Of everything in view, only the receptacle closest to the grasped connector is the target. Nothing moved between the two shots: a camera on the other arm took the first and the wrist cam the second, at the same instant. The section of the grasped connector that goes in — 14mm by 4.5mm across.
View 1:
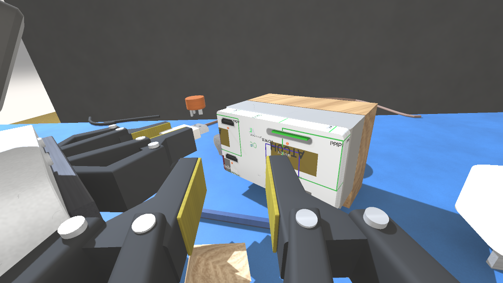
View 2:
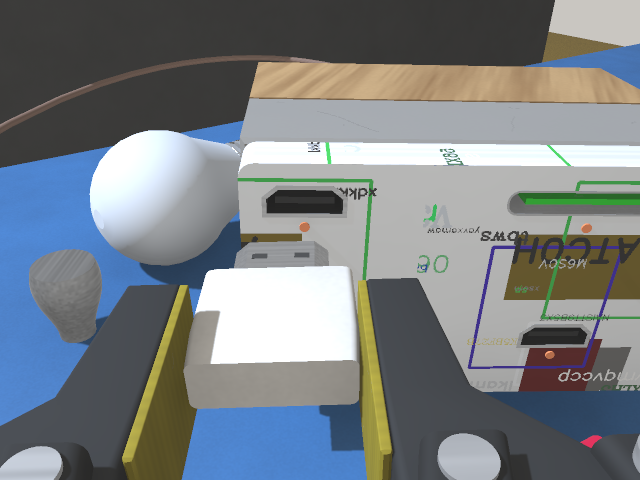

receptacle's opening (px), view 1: x=227, y=121
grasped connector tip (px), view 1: x=203, y=126
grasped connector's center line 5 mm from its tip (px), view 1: x=197, y=128
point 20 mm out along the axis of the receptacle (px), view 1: x=207, y=129
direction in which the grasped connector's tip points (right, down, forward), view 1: [0.66, -0.34, 0.67]
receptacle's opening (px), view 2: x=304, y=201
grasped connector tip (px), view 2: x=282, y=253
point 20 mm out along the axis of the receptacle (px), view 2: x=306, y=258
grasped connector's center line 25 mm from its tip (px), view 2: x=274, y=365
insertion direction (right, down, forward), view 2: [-0.04, -0.50, 0.87]
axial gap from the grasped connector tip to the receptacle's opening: 21.1 mm
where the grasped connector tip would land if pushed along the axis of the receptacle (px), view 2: x=285, y=194
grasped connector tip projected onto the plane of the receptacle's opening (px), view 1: x=224, y=119
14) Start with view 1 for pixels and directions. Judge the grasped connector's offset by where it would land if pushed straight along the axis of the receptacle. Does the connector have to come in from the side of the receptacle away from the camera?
Yes
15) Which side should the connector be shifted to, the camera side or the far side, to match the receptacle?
The camera side, 2.8 mm.
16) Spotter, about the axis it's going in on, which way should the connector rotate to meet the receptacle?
Clockwise
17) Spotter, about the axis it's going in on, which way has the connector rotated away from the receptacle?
Counterclockwise
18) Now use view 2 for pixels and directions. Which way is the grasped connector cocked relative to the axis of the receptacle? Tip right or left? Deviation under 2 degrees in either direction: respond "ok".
ok
